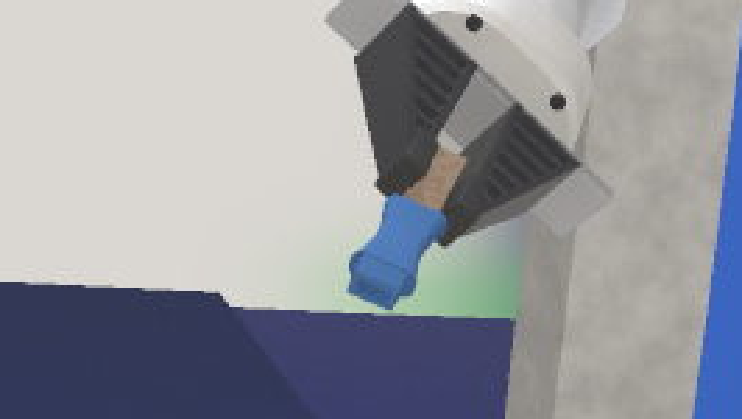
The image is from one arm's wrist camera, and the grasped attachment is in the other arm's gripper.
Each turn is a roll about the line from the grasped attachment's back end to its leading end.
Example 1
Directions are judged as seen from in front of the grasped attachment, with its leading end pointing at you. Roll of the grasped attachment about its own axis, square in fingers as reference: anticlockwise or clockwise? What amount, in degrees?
23° anticlockwise

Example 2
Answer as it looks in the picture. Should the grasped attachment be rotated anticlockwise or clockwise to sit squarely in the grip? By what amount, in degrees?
23° clockwise
